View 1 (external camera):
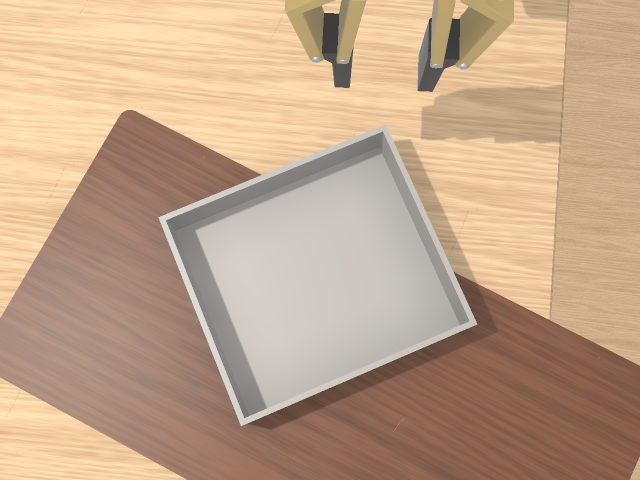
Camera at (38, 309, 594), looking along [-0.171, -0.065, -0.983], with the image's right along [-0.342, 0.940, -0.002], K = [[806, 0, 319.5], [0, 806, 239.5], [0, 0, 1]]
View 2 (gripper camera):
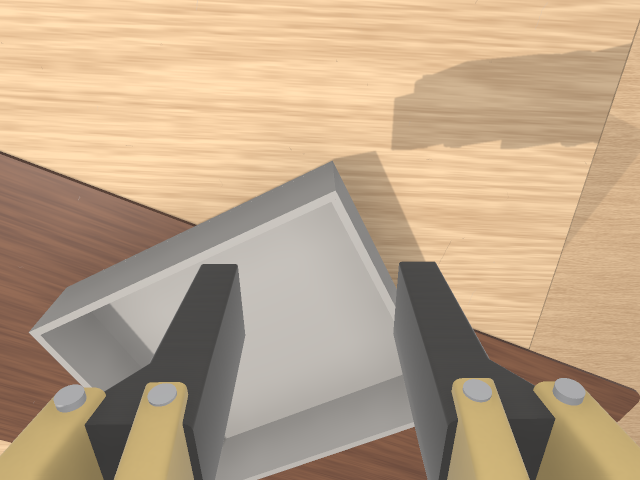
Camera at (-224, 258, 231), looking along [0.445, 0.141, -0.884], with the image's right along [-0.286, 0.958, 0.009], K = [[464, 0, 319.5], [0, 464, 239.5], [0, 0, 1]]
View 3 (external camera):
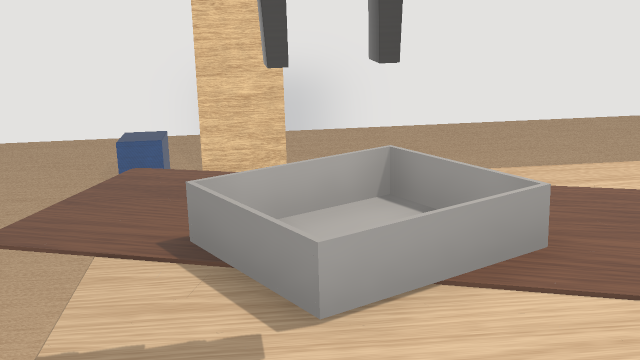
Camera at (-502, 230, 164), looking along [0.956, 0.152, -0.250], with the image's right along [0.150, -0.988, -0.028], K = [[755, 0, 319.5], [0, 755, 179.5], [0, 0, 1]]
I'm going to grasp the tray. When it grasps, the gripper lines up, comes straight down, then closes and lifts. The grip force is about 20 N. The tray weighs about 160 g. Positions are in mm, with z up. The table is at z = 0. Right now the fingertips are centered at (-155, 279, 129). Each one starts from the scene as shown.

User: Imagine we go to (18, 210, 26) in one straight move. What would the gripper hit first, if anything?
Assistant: The tray

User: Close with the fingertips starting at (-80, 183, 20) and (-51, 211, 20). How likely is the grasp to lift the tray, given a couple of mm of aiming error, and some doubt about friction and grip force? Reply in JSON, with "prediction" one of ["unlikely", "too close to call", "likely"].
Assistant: {"prediction": "likely"}

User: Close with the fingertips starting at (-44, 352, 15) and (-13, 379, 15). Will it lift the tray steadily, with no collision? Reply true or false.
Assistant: true

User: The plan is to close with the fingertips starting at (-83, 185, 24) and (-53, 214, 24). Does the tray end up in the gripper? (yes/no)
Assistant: yes

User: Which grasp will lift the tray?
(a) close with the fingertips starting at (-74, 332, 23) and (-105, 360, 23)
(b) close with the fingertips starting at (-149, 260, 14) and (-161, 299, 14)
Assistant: (a)

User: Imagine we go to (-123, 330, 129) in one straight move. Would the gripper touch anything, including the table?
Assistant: No

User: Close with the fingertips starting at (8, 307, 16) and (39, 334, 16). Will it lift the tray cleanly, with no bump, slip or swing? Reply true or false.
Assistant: true

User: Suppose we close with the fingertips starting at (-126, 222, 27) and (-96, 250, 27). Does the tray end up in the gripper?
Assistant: Yes.

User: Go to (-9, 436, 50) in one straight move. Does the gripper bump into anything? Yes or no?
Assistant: No

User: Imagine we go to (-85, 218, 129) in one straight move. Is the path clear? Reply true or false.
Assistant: true
